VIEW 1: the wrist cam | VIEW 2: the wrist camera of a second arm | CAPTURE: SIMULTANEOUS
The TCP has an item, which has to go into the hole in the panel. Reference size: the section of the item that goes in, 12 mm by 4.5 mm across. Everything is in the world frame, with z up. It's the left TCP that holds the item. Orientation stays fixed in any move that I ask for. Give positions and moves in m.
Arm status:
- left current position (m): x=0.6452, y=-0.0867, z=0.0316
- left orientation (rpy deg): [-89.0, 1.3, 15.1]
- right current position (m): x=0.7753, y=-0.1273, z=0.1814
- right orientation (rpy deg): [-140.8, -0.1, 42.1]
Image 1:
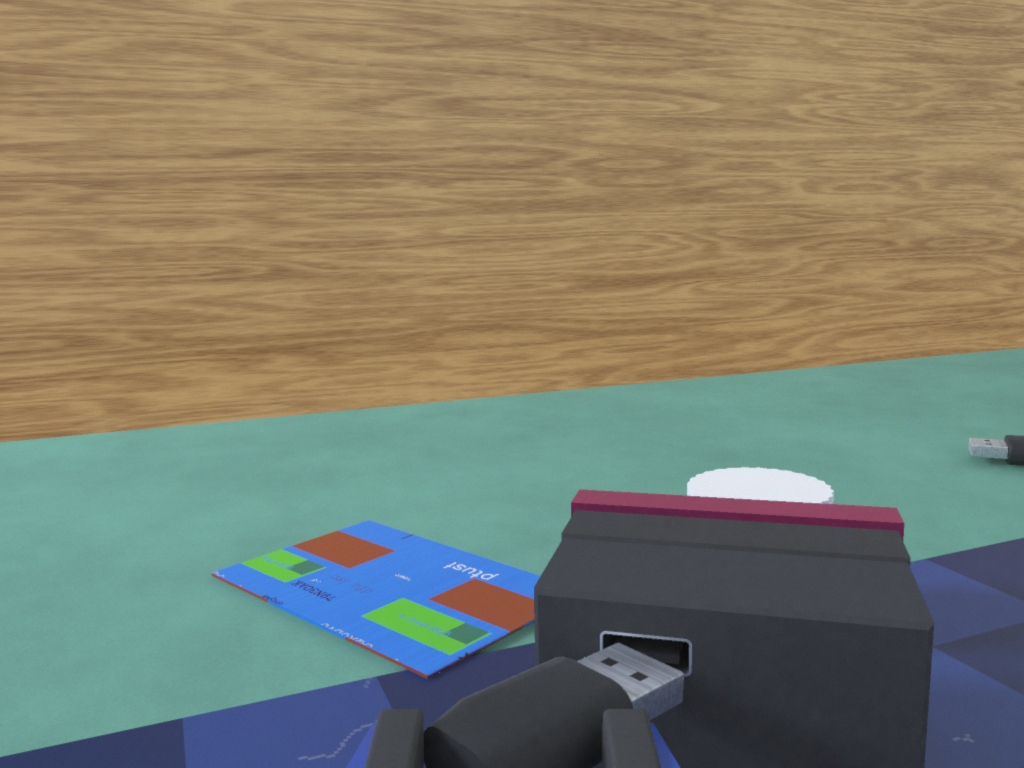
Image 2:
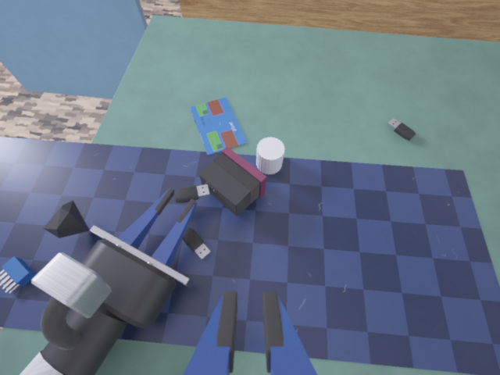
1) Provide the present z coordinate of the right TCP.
0.1814 m
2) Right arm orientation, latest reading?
[-140.8, -0.1, 42.1]
